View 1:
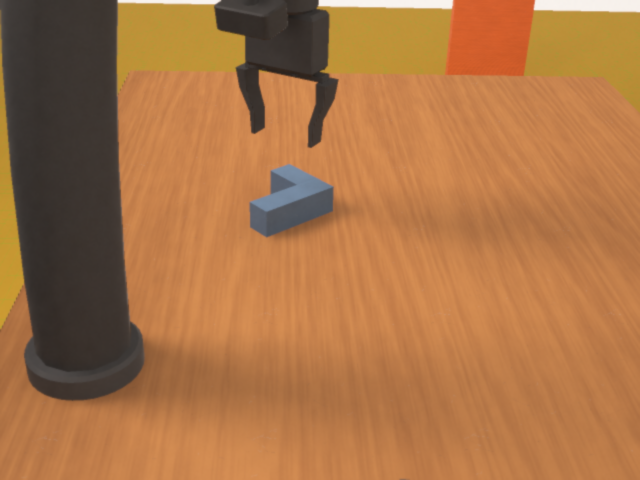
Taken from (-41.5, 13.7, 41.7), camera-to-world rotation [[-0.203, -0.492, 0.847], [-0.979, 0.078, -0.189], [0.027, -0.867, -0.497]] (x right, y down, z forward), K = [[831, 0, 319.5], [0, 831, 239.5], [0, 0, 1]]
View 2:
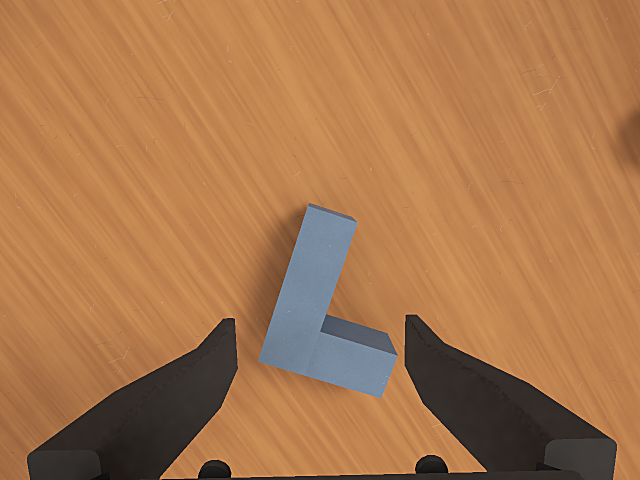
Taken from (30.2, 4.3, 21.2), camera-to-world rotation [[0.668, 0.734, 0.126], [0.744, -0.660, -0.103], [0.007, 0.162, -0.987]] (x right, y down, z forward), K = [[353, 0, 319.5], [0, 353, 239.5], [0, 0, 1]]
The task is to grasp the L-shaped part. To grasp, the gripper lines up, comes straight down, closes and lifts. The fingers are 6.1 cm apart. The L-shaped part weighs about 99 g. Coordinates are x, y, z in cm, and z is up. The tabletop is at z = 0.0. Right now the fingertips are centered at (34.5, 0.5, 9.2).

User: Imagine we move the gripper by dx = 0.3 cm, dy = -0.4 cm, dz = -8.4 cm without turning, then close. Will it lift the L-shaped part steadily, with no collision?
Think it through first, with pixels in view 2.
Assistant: Open fingertips: (267, 289) and (369, 286)
Their height above the table: 0.8 cm
Way in: clear.
The fingers overlap it by 2.1 cm from their tips.
Width at the pads: 3.5 cm
Once gripped, the pads press on it head-on.
Weight: about 99 g
Center of mass: (321, 309), 1.3 cm horizontally from the middle of where it's gripped
The pads can hold that.
Answer: Yes

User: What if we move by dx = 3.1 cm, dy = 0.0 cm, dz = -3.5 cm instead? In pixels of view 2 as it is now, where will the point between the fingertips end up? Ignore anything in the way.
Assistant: (363, 354)

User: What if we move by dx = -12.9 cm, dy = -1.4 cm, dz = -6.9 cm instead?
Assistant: (130, 124)

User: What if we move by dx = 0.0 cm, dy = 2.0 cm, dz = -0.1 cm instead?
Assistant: (361, 305)

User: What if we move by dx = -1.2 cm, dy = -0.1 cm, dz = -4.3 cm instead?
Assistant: (301, 286)

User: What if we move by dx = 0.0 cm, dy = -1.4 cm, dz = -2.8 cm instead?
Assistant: (296, 334)

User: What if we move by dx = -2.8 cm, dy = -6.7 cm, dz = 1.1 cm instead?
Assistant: (120, 422)
